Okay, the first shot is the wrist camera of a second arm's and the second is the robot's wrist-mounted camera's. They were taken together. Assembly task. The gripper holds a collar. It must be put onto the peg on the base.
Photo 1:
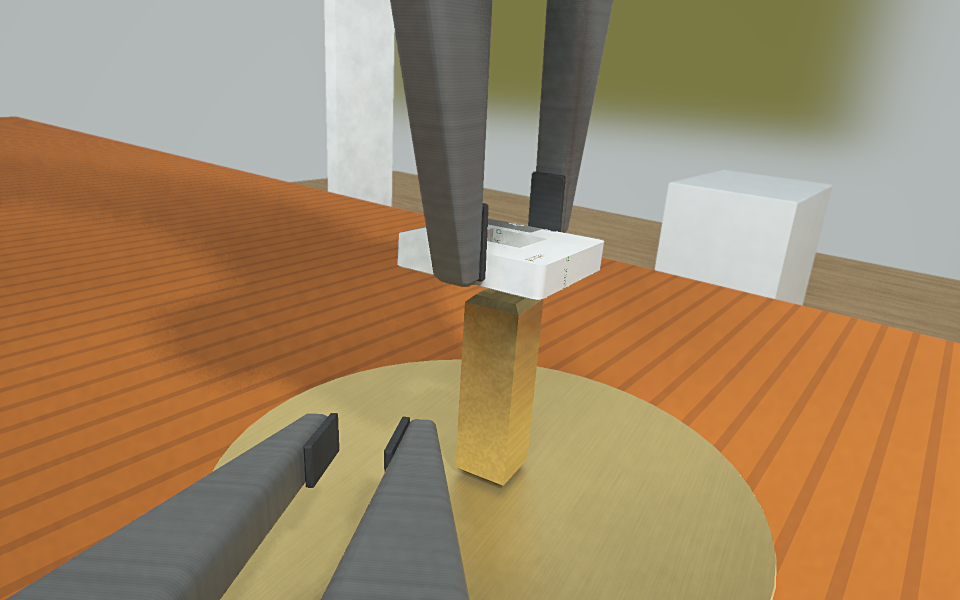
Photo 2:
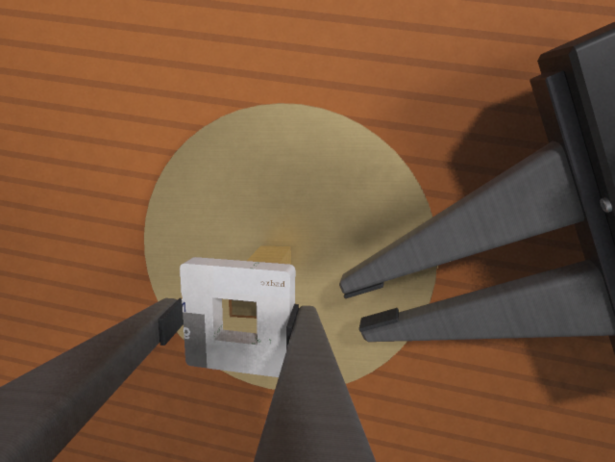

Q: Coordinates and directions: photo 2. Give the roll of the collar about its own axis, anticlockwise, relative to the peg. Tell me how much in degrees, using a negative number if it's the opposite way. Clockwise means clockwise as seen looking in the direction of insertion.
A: -1
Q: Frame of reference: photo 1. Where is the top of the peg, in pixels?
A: (505, 293)
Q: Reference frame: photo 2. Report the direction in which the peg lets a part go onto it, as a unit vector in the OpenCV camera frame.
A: [0.14, -0.22, 0.96]
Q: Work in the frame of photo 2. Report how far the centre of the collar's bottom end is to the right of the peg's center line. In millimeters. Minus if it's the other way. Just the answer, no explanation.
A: 1.0
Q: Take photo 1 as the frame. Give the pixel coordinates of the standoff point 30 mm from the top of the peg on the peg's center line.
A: (514, 183)
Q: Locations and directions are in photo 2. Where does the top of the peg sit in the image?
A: (246, 301)
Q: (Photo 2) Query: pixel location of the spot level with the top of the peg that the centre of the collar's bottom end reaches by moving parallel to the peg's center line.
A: (248, 304)
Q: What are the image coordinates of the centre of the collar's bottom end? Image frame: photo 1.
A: (502, 267)
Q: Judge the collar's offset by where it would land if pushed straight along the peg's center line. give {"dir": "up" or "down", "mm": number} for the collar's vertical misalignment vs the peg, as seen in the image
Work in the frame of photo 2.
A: {"dir": "down", "mm": 1.0}
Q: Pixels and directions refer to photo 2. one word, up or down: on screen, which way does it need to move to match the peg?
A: up
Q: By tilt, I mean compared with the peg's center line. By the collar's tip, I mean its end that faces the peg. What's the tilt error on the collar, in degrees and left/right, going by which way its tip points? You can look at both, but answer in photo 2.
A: 3° right
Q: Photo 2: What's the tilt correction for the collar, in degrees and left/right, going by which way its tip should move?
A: 3° left
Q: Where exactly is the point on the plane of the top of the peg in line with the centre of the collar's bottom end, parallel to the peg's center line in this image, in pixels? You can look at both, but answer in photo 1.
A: (500, 293)
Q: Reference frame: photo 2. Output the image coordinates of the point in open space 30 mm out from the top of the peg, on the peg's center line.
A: (219, 337)
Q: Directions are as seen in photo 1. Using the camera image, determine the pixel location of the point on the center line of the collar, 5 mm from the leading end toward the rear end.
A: (504, 249)
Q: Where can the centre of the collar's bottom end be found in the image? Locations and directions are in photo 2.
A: (242, 311)
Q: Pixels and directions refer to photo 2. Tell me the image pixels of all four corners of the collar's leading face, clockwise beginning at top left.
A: (190, 256), (295, 264), (294, 366), (195, 354)
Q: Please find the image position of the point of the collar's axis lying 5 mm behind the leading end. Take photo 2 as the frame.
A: (238, 317)
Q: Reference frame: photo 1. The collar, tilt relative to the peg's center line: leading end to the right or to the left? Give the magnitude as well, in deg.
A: left, 1°
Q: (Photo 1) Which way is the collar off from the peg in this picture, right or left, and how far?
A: Left, 1.3 mm
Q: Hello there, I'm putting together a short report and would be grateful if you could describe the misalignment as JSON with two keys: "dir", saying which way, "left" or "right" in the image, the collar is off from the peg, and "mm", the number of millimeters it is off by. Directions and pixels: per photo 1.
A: {"dir": "left", "mm": 1.3}
